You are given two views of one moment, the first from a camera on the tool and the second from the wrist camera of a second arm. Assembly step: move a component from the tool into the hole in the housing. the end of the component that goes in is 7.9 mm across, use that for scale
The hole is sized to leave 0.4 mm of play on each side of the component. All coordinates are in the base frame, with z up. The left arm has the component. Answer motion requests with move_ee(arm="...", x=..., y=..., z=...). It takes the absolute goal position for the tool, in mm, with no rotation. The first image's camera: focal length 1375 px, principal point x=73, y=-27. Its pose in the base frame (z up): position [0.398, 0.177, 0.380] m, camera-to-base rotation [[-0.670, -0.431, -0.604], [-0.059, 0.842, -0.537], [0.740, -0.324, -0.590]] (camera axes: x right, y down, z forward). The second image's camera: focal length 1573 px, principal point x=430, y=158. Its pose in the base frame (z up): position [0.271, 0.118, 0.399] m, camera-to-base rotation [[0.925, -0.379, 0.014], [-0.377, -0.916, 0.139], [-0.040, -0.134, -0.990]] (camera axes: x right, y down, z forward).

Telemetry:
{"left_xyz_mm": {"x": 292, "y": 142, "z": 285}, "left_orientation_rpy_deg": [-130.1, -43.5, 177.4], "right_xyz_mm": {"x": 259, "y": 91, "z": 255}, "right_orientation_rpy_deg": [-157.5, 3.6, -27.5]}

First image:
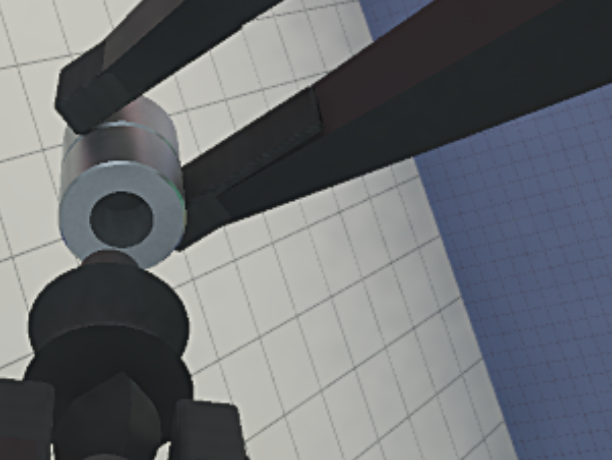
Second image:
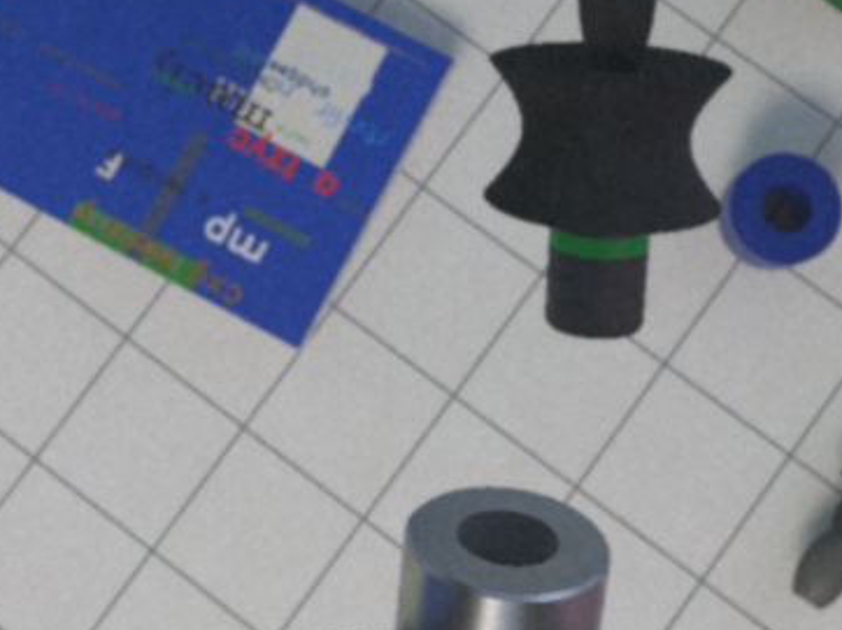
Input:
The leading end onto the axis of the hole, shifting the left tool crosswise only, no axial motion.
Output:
move_ee(arm="left", x=288, y=145, z=284)
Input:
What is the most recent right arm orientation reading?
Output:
[-157.5, 3.6, -27.5]
